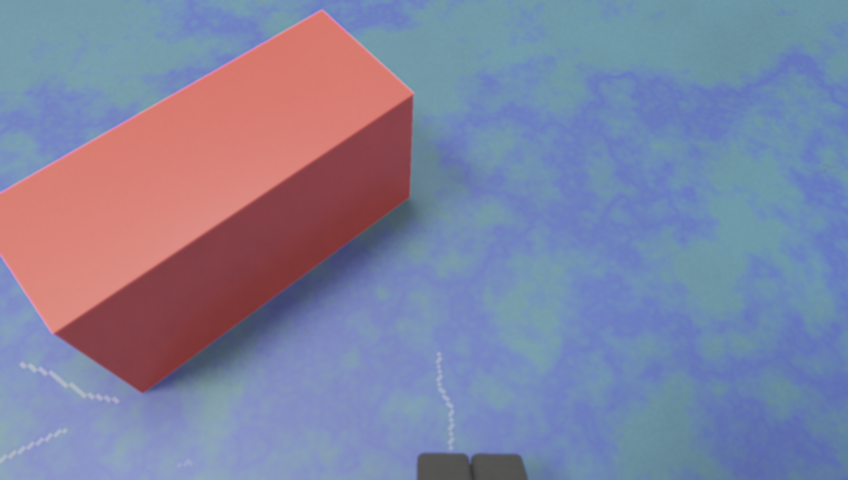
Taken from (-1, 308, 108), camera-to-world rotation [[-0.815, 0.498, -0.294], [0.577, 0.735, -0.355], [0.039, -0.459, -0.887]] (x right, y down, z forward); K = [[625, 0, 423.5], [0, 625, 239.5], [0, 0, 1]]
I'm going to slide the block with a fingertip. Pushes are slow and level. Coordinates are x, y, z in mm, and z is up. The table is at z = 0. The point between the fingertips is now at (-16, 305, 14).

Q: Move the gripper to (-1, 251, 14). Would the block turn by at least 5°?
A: Yes

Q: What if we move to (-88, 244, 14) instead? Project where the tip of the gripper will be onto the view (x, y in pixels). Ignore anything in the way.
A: (566, 16)
